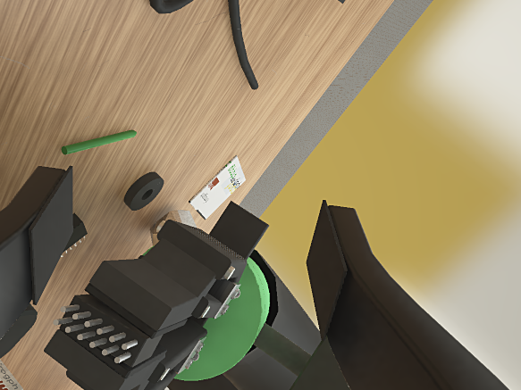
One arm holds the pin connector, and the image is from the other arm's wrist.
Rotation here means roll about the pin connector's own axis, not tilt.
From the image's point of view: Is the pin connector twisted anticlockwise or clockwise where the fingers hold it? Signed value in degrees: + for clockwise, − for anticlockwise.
-5
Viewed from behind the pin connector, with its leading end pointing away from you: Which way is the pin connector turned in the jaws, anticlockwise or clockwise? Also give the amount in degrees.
Clockwise, 5°
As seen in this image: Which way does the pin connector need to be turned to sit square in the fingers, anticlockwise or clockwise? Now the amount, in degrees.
Clockwise, 5°
